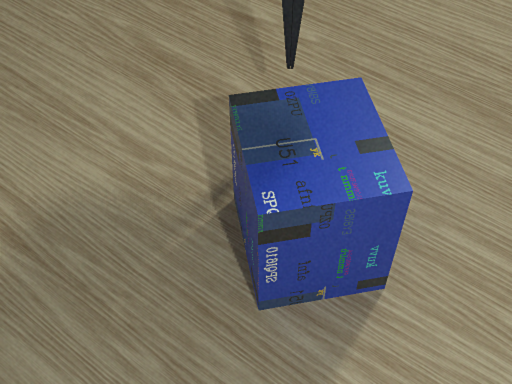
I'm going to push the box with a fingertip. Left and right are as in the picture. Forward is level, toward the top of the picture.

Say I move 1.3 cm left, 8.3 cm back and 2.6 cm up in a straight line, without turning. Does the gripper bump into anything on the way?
Yes
